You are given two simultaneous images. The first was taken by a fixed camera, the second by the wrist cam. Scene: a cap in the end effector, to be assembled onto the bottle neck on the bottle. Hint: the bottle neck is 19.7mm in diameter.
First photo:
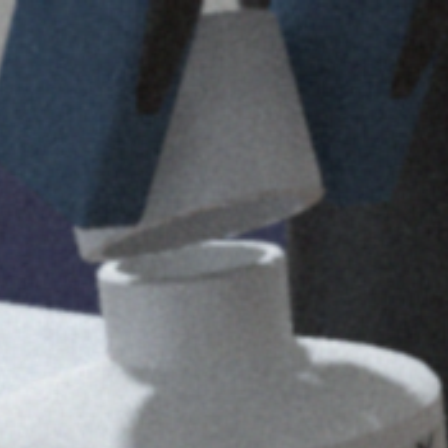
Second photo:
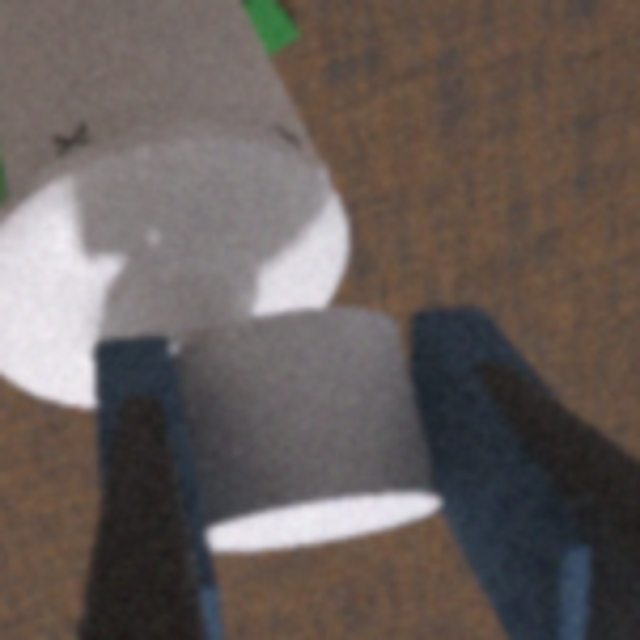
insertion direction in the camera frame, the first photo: [0.10, 0.95, 0.29]
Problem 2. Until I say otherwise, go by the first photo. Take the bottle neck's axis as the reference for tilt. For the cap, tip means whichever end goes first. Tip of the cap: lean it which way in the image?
Left
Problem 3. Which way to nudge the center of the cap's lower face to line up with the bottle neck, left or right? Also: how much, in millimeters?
left, 1.7 mm
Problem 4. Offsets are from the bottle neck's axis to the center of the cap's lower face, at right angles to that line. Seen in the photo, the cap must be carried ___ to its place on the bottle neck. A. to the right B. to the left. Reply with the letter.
B
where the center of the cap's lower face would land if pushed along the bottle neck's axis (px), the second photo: (264, 305)
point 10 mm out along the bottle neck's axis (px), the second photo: (215, 458)
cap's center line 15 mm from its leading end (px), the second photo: (308, 489)
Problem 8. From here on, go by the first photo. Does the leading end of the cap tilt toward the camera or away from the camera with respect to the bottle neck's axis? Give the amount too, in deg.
toward, 19°
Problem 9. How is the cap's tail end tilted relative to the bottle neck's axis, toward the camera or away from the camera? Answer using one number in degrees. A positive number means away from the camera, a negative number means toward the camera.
19
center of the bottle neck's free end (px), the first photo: (190, 260)
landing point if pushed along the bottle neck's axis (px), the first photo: (209, 286)
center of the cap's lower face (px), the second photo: (281, 347)
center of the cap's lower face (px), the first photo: (203, 227)
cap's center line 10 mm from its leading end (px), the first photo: (177, 131)
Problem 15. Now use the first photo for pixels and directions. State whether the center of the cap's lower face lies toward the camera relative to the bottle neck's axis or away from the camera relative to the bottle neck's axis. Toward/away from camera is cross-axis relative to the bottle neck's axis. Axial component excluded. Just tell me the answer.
toward
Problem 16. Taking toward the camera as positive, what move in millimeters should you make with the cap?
-14.7 mm
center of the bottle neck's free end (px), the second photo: (193, 385)
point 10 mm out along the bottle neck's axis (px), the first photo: (180, 166)
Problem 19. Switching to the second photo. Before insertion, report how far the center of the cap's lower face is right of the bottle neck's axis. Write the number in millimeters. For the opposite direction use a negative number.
10.7
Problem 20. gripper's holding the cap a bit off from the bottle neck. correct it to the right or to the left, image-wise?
to the left
